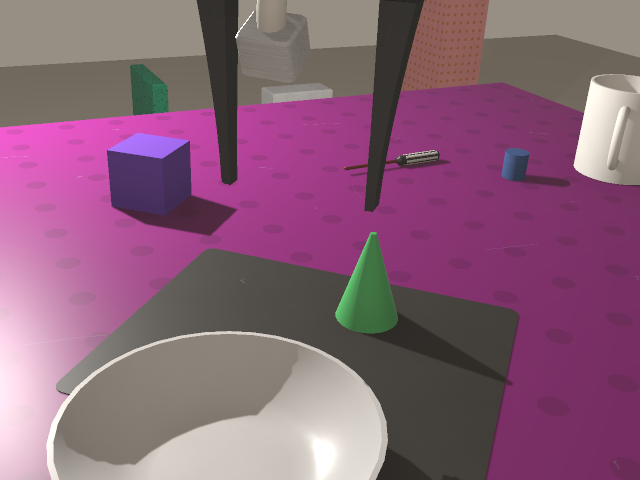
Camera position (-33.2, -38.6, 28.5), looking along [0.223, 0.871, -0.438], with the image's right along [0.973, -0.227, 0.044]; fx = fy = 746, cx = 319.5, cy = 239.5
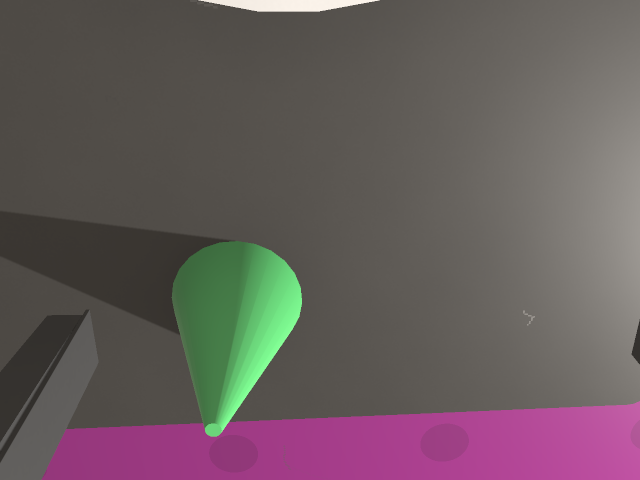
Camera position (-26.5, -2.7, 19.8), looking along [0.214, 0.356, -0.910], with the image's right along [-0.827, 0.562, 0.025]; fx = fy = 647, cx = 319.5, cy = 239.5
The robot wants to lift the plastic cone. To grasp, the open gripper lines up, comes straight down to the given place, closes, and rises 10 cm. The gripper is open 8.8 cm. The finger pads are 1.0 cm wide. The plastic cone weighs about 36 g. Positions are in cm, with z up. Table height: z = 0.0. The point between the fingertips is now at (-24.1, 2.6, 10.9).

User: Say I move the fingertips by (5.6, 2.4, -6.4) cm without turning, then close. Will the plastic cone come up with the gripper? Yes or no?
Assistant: Yes

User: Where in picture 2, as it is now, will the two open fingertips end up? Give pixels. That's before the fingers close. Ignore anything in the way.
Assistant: (70, 366) and (381, 361)

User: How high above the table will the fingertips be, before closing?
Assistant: 4.5 cm

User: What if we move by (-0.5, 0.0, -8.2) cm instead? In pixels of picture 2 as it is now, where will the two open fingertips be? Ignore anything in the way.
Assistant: (196, 162) and (515, 159)
